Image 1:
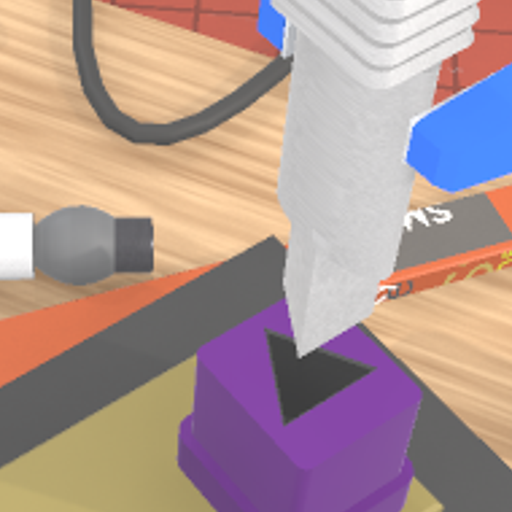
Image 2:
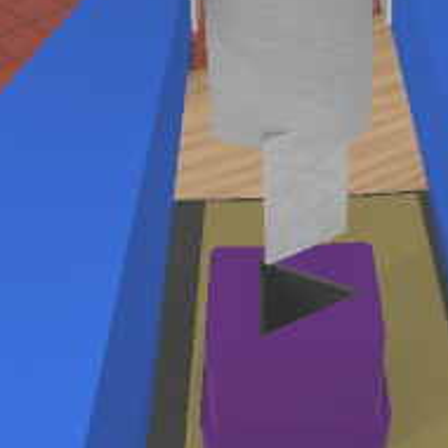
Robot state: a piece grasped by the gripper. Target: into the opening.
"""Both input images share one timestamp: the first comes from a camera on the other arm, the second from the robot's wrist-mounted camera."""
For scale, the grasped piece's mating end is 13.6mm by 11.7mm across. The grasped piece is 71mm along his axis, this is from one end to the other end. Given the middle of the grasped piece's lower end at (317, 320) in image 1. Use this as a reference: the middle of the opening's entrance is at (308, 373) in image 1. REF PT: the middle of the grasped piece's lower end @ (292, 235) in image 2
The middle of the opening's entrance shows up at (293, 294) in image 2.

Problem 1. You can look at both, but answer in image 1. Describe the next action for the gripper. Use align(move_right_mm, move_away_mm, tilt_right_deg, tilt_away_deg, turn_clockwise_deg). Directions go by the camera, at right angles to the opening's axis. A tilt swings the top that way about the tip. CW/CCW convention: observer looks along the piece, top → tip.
align(0.0, 0.1, 0, 0, 0)

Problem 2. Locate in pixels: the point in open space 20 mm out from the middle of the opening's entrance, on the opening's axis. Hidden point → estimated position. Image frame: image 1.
(323, 289)

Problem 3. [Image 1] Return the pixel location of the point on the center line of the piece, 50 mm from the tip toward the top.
(364, 57)

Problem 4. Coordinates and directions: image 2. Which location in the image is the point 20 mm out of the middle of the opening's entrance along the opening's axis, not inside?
(292, 200)

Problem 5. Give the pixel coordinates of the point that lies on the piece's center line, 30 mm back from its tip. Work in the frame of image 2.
(290, 68)

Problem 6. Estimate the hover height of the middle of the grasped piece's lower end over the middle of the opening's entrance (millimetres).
13.1 mm

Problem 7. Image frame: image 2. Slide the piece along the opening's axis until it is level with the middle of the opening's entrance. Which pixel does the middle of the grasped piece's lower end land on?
(293, 294)

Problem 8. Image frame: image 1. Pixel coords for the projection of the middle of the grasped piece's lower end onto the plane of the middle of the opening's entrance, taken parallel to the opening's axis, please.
(308, 373)

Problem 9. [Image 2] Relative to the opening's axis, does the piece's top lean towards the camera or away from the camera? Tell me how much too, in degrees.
0 degrees

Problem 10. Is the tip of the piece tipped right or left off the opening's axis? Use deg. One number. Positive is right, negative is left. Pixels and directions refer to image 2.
0
